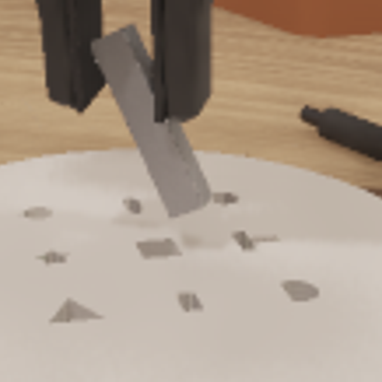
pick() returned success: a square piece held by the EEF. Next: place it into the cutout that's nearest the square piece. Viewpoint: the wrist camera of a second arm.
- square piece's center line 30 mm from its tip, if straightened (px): [196, 47]
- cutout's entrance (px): [158, 248]

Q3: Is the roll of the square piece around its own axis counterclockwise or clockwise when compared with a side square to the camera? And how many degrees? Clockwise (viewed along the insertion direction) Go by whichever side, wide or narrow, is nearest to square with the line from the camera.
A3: Can't tell exactly from this view: probably between 43 deg clockwise and 2 deg clockwise. I'd look again from closer, or from another side.
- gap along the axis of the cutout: 7.8 mm

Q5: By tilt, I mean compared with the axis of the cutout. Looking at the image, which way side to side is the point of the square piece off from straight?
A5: Right

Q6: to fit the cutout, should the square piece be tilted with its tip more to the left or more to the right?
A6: left
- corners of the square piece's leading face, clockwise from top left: [179, 207], [213, 194], [204, 207], [169, 219]

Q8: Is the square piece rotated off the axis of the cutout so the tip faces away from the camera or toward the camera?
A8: toward

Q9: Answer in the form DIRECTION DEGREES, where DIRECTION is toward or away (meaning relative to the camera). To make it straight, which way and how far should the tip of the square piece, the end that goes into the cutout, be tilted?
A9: away 11
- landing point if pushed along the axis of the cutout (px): [190, 245]

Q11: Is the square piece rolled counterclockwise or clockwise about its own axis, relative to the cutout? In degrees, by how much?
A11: Unclear from this view: somewhere between 64 deg clockwise and 22 deg clockwise. I'd look again from closer, or from another side.
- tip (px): [191, 207]

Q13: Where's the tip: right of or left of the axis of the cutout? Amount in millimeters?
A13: right, 6.0 mm

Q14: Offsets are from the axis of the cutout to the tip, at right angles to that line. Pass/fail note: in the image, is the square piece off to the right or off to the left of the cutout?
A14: Off to the right

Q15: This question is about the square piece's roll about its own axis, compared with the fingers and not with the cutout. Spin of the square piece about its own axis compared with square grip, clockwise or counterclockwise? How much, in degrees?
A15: Unclear from this view: probably between 32 deg clockwise and 10 deg counterclockwise. A closer look or another angle would help.
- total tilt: 28 deg
